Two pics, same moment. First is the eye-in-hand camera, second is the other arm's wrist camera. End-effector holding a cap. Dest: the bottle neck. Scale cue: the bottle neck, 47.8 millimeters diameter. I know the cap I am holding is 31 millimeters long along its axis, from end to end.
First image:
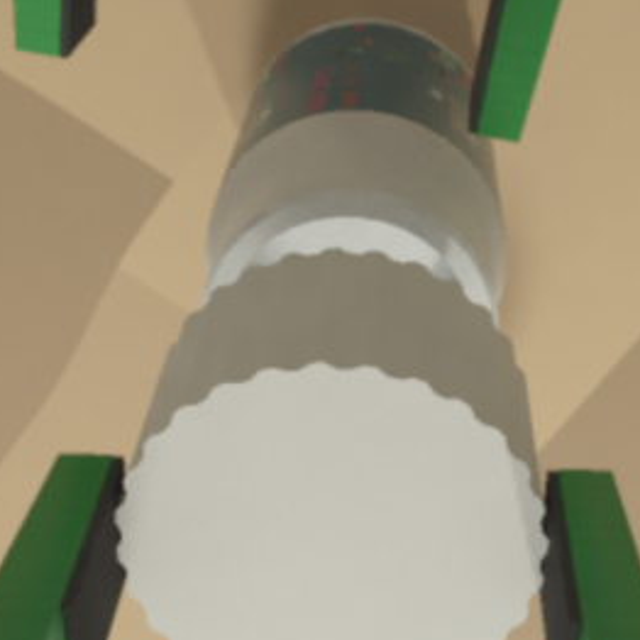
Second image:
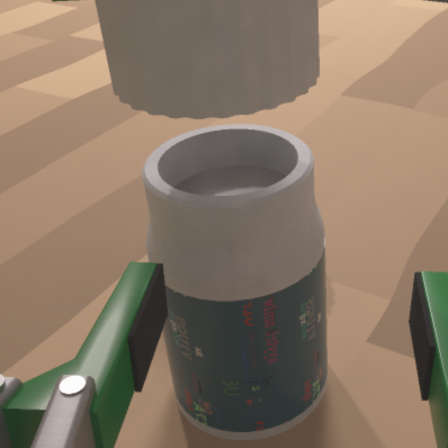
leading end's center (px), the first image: (344, 415)
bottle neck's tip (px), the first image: (349, 330)
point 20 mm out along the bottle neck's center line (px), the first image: (342, 395)
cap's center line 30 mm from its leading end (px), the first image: (332, 544)
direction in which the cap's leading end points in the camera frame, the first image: [0.00, -0.48, 0.88]
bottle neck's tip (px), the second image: (228, 159)
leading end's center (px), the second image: (218, 76)
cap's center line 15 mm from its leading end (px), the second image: (211, 18)
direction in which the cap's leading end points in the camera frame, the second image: [0.02, 0.84, 0.54]
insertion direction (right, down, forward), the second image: [0.01, 0.84, 0.54]
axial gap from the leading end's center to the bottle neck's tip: 24 mm
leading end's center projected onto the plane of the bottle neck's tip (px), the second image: (227, 158)
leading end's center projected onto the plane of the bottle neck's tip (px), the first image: (351, 333)
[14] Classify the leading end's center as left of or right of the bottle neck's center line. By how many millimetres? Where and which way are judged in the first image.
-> right, 1 mm
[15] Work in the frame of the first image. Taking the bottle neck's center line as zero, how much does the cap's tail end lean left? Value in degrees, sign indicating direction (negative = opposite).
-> 0
